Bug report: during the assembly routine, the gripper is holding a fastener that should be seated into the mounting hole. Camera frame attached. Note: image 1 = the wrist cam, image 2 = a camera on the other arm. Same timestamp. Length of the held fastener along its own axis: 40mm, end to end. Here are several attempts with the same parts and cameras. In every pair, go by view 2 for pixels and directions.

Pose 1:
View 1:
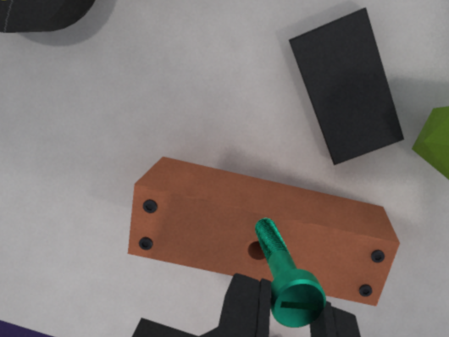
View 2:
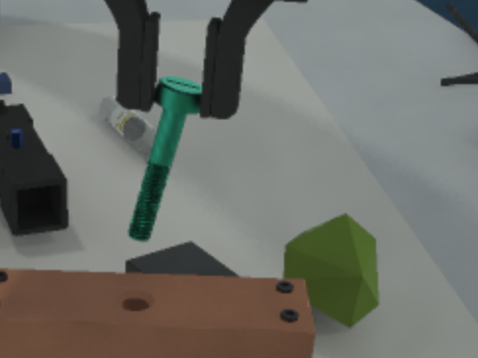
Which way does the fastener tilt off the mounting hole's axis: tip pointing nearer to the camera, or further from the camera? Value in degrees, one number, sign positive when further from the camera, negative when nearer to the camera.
-3
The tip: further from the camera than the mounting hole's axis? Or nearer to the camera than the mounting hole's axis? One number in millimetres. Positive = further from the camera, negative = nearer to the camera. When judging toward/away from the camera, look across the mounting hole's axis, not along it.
13
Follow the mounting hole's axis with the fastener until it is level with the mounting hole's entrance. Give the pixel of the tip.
(137,271)
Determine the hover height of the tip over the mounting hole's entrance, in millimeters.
10 mm

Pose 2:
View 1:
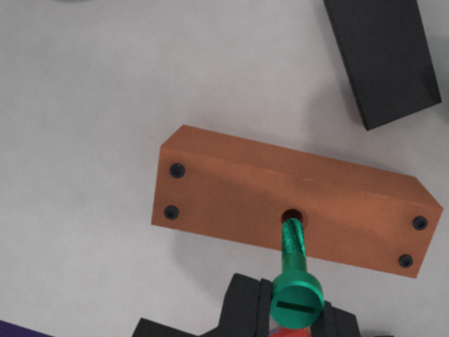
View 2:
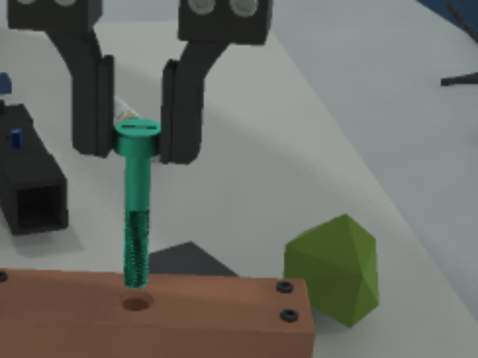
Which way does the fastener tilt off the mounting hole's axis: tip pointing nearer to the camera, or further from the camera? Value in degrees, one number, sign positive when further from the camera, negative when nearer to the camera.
0
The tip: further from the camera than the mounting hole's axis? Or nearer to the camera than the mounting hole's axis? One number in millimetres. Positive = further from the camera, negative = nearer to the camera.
0
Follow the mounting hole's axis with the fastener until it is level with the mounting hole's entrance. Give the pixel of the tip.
(134,300)
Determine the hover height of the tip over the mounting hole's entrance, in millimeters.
5 mm

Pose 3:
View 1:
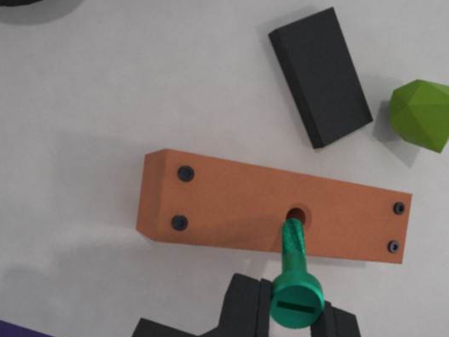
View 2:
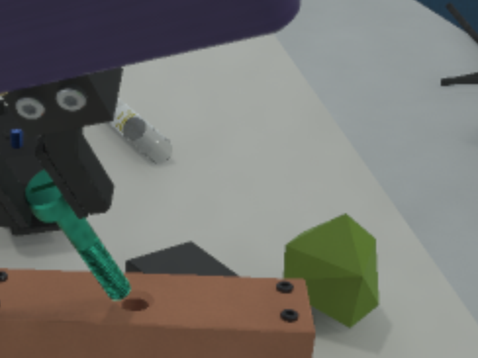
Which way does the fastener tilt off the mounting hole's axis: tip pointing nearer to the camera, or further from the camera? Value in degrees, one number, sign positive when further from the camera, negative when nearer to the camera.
22
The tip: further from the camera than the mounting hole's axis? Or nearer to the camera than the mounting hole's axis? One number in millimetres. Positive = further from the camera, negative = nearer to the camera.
-2
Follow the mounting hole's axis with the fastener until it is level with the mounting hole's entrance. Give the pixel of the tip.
(119,305)
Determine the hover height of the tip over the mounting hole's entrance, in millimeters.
4 mm
